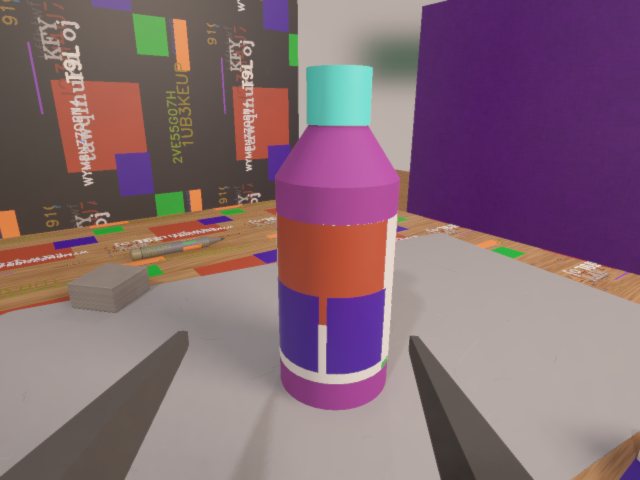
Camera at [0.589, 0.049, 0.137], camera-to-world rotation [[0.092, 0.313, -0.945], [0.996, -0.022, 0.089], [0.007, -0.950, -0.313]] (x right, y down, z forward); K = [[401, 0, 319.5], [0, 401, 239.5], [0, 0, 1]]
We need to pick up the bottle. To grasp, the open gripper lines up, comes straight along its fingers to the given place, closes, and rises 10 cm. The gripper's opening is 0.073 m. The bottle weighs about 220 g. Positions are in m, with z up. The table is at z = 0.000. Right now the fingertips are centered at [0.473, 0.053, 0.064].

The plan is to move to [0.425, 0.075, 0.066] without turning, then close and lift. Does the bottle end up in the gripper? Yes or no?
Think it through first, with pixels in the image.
Open fingertips: [261, 273] and [424, 276]
Their height above the table: 0.066 m
Way in: clear.
The fingers overlap it by 0.010 m from their tips.
They meet a corner or a slope.
That's too steep for friction to hold.
Answer: No

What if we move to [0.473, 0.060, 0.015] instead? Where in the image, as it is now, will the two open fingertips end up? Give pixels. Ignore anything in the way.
[219, 450] and [417, 455]

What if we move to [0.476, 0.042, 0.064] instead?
[153, 343] and [379, 348]

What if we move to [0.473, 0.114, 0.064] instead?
[367, 329] and [582, 334]

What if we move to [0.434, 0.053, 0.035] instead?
[213, 345] and [376, 349]
